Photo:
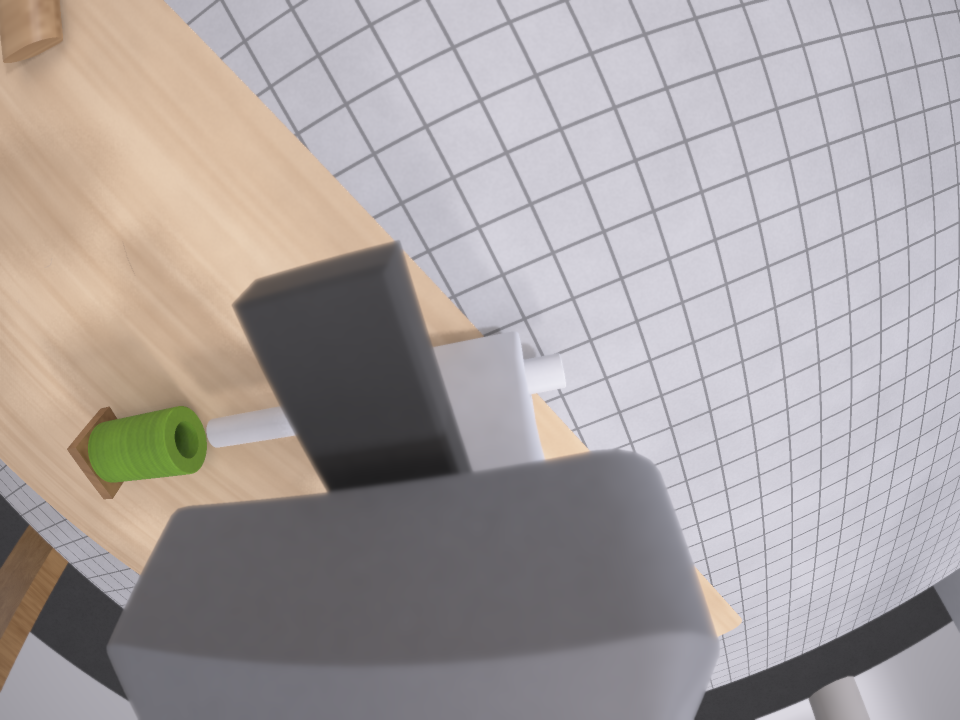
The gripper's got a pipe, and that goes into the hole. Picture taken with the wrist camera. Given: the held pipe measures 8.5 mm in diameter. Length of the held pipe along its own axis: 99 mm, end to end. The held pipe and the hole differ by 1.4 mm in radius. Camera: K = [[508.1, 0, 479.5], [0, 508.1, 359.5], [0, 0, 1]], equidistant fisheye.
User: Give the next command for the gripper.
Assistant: It's lined up and straight, so push it straight in.
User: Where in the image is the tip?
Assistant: (215, 433)
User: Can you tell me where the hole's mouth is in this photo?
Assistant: (186, 439)
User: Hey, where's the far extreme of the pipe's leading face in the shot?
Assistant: (223, 431)
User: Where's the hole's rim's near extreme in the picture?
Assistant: (175, 441)
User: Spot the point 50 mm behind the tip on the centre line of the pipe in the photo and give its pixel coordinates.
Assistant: (371, 405)
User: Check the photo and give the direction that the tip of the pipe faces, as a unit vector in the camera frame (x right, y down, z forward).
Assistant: [-0.98, 0.19, 0.12]
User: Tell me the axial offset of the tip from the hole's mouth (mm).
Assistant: 11.0 mm
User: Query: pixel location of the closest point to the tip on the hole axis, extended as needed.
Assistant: (214, 435)
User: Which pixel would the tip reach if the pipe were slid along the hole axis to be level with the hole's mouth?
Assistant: (188, 437)
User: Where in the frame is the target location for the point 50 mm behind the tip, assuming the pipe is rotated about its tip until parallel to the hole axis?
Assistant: (371, 405)
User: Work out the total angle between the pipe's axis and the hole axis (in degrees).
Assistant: 0°
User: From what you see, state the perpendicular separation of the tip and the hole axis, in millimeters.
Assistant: 1.0 mm
